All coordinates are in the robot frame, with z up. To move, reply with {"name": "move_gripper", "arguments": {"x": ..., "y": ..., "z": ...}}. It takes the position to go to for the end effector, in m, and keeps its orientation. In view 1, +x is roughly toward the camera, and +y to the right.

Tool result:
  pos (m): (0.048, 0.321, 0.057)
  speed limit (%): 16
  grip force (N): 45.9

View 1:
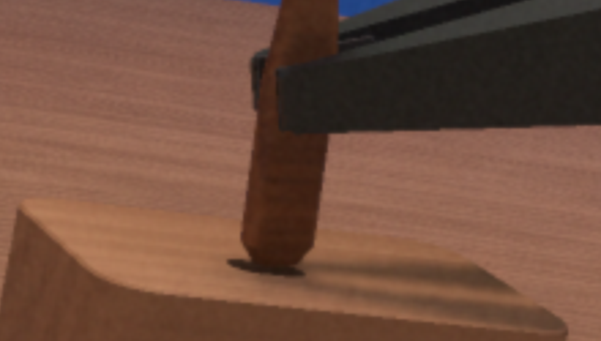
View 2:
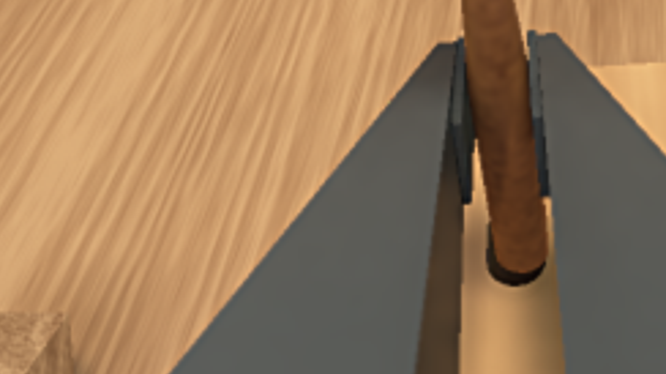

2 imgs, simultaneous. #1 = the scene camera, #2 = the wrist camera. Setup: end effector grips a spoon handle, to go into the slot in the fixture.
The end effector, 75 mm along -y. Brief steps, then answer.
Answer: Now at (0.048, 0.321, 0.057)
Move by (0.000, -0.075, 0.000)
x: 0.048 + 0.000 = 0.048
y: 0.321 - 0.075 = 0.246
z: 0.057 + 0.000 = 0.057
Final answer: {"name": "move_gripper", "arguments": {"x": 0.048, "y": 0.246, "z": 0.057}}
